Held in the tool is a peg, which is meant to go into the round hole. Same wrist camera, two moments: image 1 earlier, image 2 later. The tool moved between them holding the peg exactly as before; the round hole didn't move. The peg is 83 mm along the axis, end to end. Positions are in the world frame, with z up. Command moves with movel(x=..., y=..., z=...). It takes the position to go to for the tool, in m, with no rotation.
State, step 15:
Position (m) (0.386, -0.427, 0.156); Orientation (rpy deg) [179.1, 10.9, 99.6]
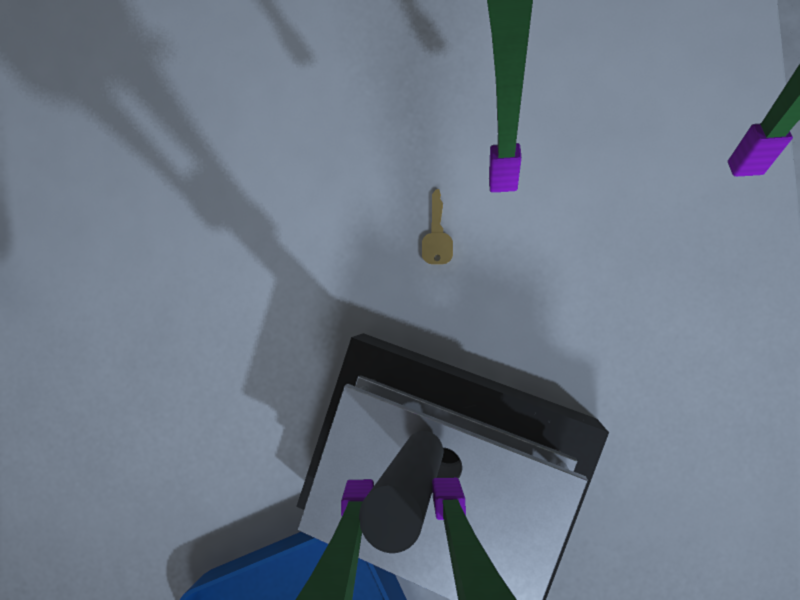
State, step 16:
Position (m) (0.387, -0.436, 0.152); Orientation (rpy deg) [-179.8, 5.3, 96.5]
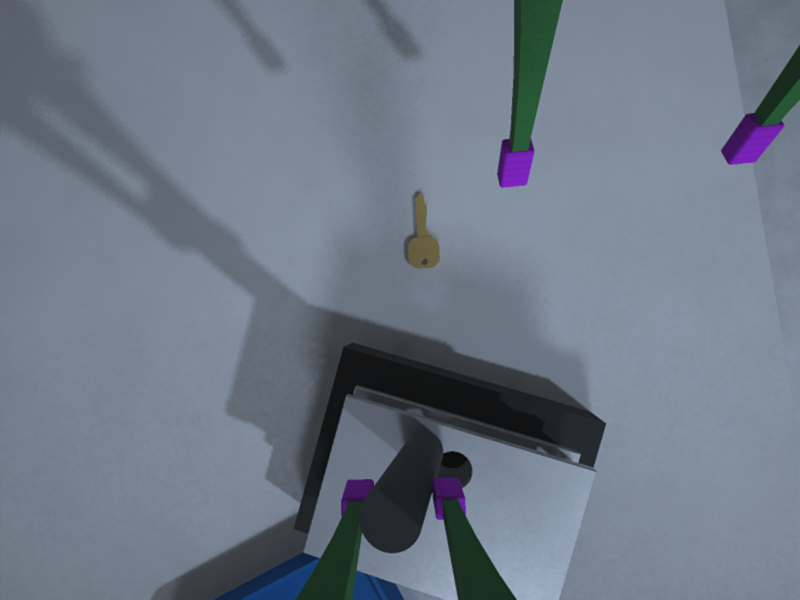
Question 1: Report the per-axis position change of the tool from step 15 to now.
(0.001, -0.009, -0.004)

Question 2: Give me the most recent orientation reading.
[-179.8, 5.3, 96.5]

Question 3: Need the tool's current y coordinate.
-0.436 m
